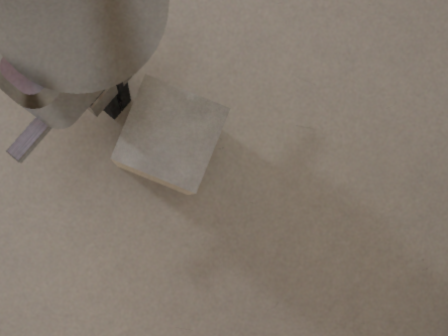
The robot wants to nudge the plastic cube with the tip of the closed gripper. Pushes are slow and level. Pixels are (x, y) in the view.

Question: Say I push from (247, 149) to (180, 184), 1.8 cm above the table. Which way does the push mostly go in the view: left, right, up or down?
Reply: left

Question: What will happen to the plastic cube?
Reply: It slides, and turns clockwise by about 25° (seen from above).
